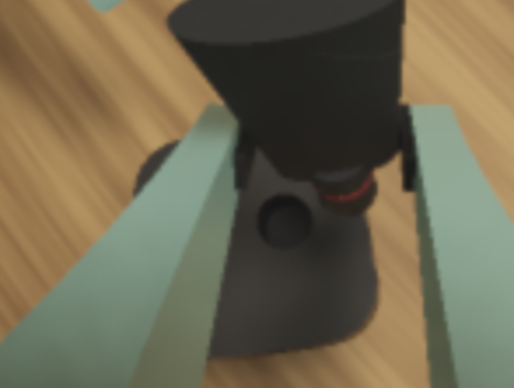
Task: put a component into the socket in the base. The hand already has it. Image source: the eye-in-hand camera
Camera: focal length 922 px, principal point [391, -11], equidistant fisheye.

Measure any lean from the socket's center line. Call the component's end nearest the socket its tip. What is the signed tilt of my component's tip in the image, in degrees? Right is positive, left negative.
3°
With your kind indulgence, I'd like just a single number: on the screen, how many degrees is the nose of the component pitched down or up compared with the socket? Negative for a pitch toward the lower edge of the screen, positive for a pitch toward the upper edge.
-10°
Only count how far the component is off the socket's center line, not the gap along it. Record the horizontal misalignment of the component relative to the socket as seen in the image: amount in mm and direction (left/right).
11.8 mm right
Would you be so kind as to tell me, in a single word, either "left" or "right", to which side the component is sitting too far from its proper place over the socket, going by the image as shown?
right
